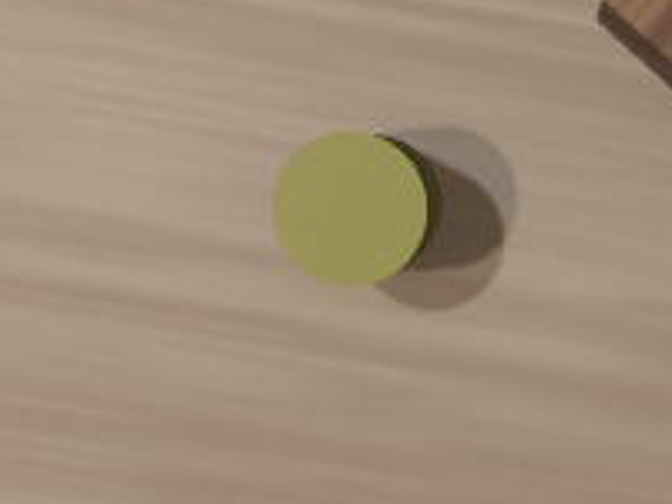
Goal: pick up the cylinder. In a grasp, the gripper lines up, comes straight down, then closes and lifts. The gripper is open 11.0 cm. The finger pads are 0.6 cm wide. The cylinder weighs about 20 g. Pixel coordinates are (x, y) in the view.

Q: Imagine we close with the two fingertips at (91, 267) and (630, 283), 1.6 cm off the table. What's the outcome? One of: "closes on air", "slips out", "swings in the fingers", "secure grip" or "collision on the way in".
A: slips out
